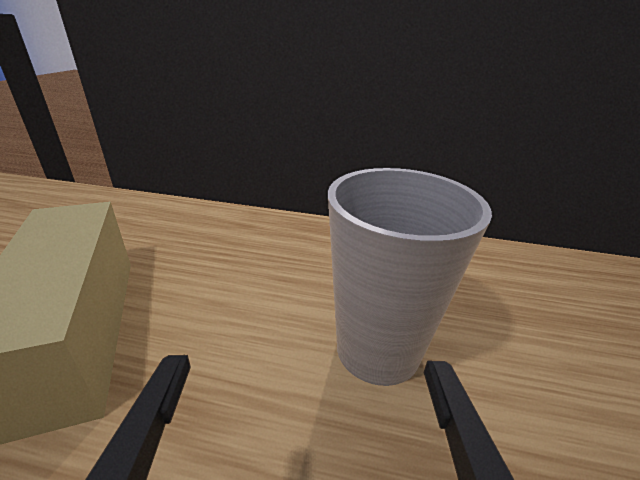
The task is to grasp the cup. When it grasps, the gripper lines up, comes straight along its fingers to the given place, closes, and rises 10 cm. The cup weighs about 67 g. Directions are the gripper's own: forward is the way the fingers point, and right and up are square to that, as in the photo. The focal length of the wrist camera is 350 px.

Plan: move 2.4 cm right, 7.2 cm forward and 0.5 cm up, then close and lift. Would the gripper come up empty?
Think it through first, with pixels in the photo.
Open fingertips: [292, 219] and [438, 224]
Their height above the table: 9.5 cm
Way in: a finger hits the cup at [457, 248].
Answer: Yes.
